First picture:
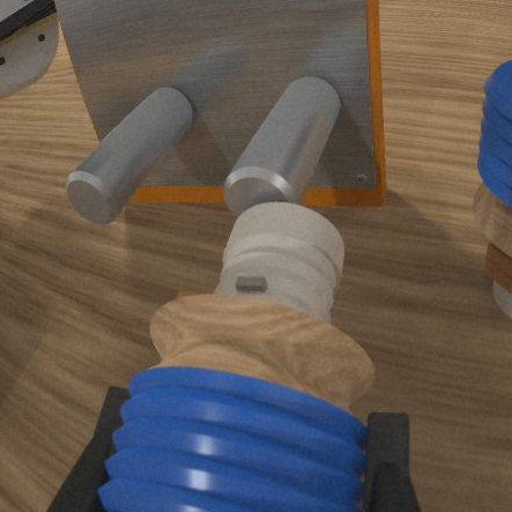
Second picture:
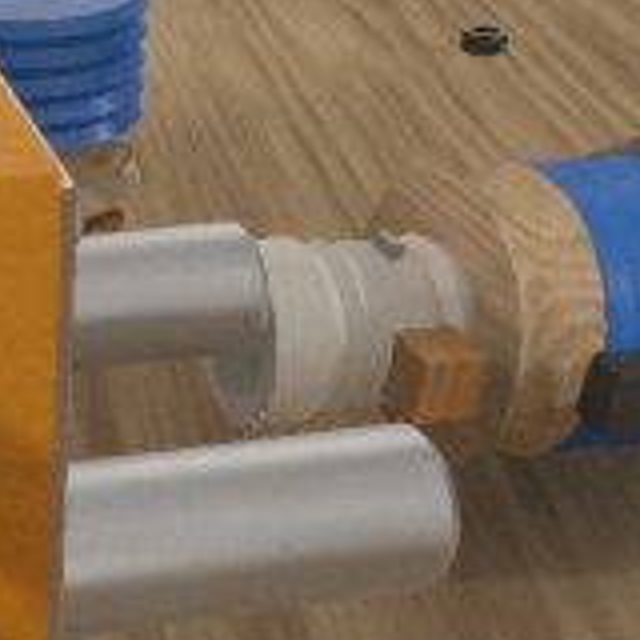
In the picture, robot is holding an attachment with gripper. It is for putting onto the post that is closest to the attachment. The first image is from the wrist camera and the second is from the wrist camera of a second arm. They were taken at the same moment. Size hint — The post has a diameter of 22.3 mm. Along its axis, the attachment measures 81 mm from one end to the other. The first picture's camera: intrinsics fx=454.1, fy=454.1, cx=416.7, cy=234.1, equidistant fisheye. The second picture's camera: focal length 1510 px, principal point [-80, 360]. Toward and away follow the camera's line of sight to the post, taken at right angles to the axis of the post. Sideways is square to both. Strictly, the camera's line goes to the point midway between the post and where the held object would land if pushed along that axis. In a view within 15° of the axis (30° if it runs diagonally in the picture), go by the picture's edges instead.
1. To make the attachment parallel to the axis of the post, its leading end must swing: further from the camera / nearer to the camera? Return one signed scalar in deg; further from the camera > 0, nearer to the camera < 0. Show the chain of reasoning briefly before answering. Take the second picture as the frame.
Leading end at [234, 334]
50 mm back along its center line: [484, 312]
If it were straight, that would be at [495, 305]
The difference has a component of 10.4 px further from the camera
At about 2.85 px/mm, that's 10.4 / 2.85 = 3.6 mm
Its tail end leans asin(3.6 / 50) = 4° that way, so its leading end points nearer to the camera
Final answer: 4
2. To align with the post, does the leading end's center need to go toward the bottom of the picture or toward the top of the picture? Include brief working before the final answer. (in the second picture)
Leading end at [234, 334], post at [247, 285]
Gap along the axis ≈ 1.4 mm
Pushed straight on, it lands at [227, 335]
Its miss has a component of 47.1 px toward the bottom of the picture
Scale that way ≈ 5.77 px/mm
Offset = 47.1 / 5.77 = 8.2 mm
Final answer: up
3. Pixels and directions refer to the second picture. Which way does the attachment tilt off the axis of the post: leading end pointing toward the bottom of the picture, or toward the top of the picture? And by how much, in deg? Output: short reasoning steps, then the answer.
Leading end at [234, 334]
50 mm back along its center line: [484, 312]
If it were straight, that would be at [495, 305]
The difference has a component of 5.4 px toward the bottom of the picture
At about 5.44 px/mm, that's 5.4 / 5.44 = 1.0 mm
Its tail end leans asin(1.0 / 50) = 1° that way, so its leading end points toward the top of the picture
Final answer: 1° up
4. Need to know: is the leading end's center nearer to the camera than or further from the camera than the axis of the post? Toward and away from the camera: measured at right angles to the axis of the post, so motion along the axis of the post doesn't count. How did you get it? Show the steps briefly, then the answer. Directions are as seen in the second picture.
The second picture: leading end at [234, 334], post at [247, 285]
The first picture: leading end at [288, 244], post at [257, 204]
Let g be the gap along the axis, d the offset away from the second picture's camera, and s the offset downward in the second picture
s ≈ 8.2 mm
In the second picture it looks -3.1 mm out along the axis: 0.93 g - 0.36 d + 0.01 s = -3.1
In the first picture it looks 12.9 mm across the axis (right is positive): 1.0 d + 0.05 s = 12.9
Solving: g = 1.4 mm, d = 12.5 mm
Final answer: further
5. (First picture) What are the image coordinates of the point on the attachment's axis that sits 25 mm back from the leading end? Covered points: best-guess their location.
[270, 316]
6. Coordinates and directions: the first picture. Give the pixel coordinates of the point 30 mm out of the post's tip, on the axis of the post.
[219, 286]
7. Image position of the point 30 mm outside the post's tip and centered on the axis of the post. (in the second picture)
[413, 268]
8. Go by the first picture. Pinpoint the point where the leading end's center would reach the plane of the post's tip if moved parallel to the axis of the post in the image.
[289, 241]
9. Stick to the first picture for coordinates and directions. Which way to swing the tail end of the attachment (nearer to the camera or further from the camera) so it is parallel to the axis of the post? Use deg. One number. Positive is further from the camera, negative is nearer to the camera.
-1
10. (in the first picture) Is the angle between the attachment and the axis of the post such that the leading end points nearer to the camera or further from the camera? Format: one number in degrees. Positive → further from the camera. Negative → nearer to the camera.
-1
